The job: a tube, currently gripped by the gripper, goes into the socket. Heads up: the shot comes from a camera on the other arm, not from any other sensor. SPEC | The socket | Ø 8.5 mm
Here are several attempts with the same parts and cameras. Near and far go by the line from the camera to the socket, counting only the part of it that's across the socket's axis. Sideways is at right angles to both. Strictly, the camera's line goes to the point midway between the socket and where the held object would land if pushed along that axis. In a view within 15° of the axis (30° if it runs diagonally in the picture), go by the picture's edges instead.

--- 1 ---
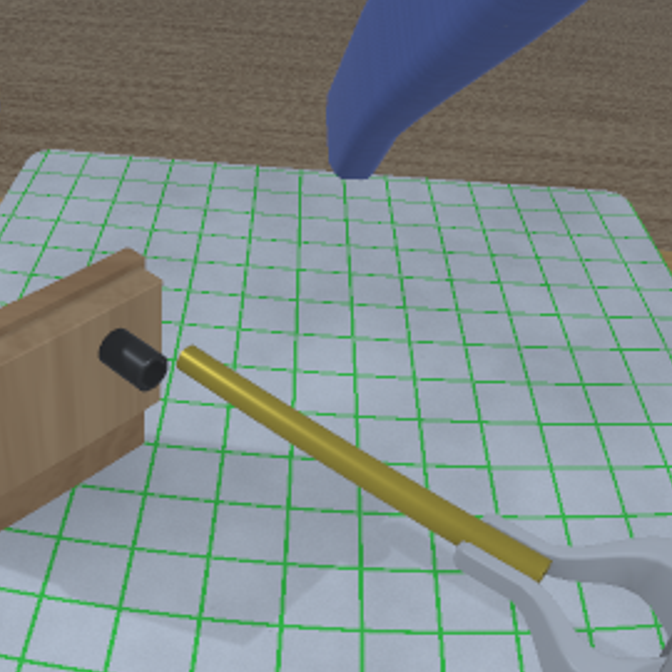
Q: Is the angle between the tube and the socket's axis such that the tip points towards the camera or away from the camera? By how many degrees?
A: 0 degrees
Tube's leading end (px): (187, 357)
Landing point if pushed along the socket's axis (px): (186, 357)

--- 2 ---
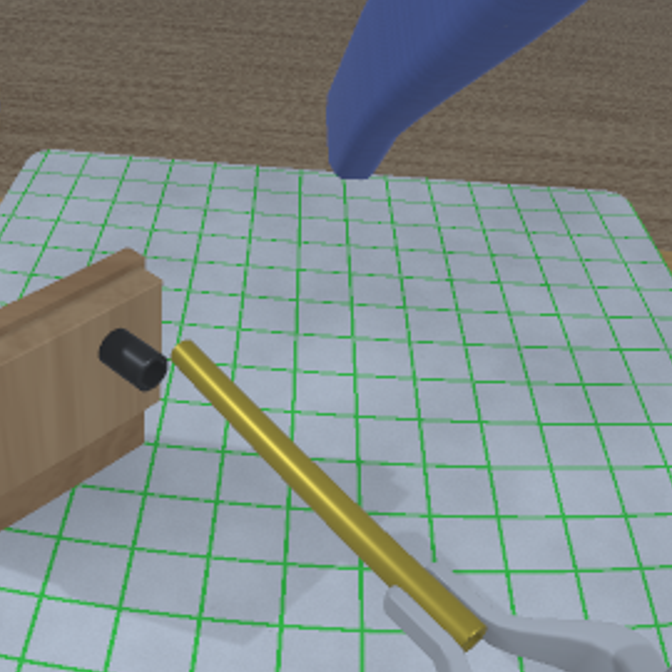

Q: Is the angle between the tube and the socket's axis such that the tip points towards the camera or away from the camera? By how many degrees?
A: Away, 10 degrees
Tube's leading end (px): (183, 352)
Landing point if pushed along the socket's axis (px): (180, 350)

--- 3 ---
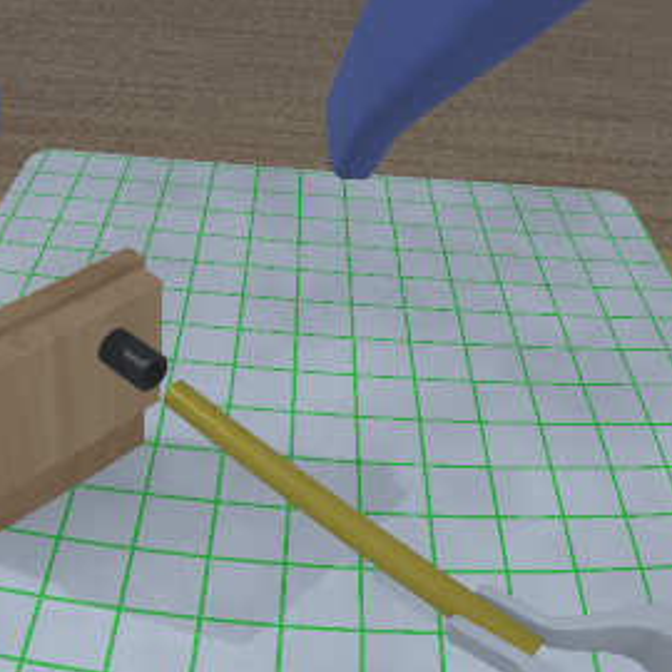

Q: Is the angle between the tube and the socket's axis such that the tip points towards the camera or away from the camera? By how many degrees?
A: Towards, 5 degrees
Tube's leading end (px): (174, 392)
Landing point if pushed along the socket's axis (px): (150, 375)

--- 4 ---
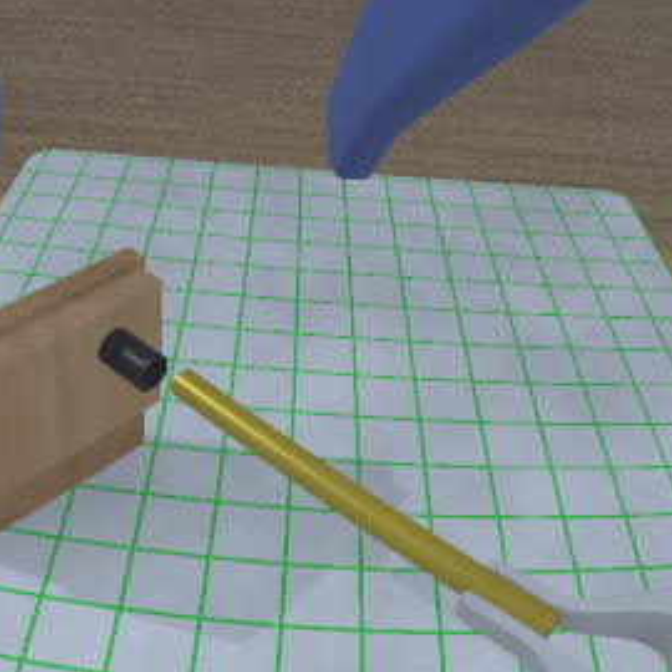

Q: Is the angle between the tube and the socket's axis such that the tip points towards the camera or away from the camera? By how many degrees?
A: Away, 2 degrees
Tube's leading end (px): (182, 382)
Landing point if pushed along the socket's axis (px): (156, 364)

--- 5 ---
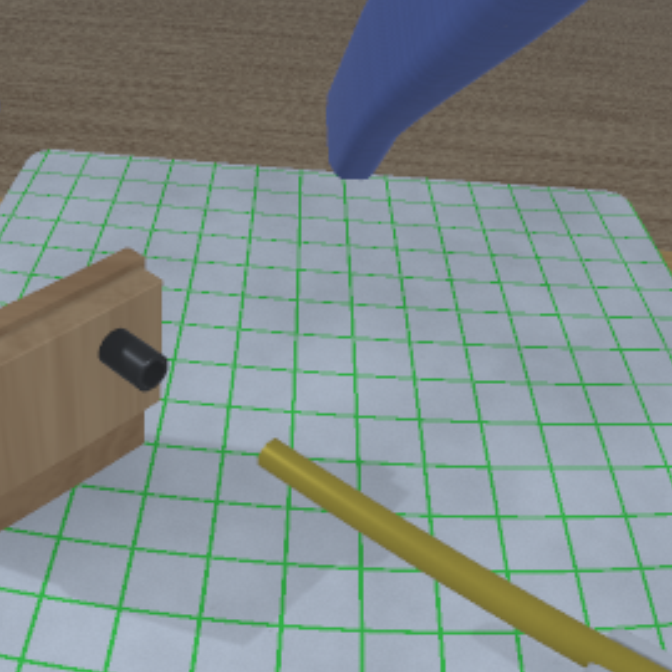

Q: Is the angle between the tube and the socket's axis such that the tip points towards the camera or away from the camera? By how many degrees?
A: 0 degrees
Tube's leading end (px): (268, 452)
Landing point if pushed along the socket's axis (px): (153, 374)

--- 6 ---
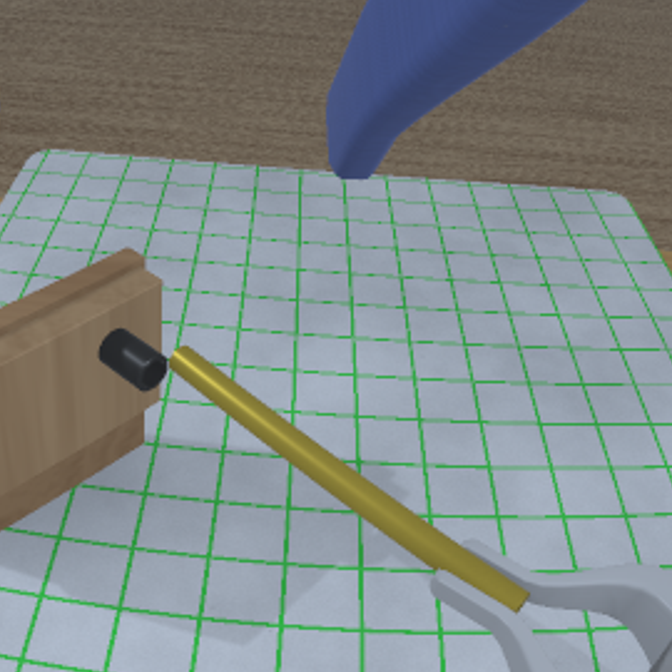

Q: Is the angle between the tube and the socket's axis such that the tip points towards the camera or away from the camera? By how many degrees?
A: 0 degrees
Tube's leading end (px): (179, 357)
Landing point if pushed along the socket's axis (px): (178, 357)

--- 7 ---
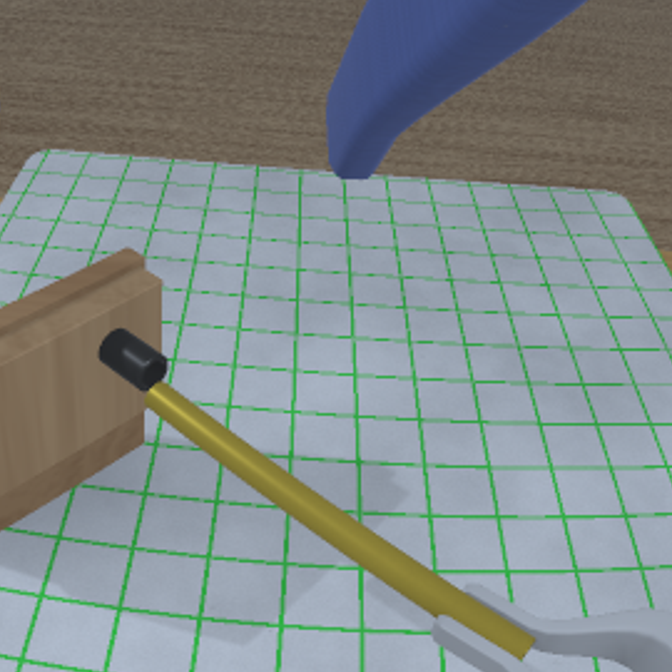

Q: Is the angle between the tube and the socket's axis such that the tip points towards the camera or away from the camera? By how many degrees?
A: Towards, 2 degrees
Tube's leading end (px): (156, 394)
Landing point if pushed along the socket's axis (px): (135, 379)

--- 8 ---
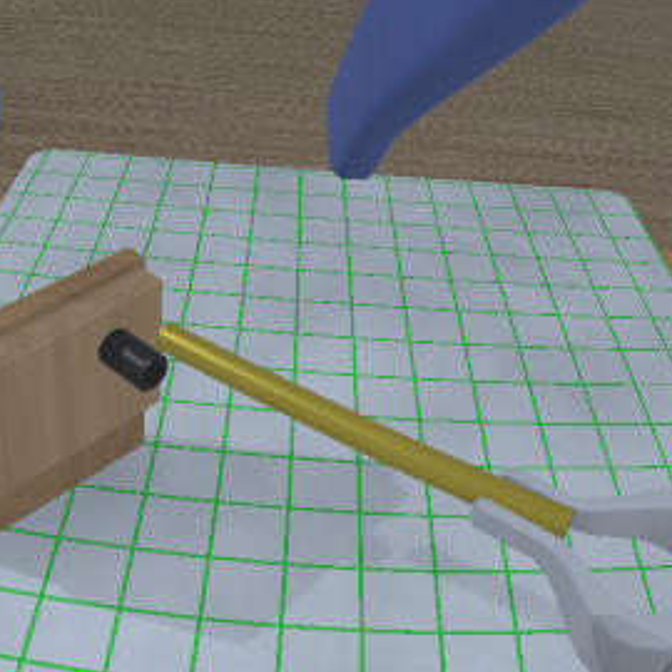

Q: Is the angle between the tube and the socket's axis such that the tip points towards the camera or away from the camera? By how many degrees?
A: Towards, 2 degrees
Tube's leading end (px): (166, 336)
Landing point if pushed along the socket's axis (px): (163, 334)
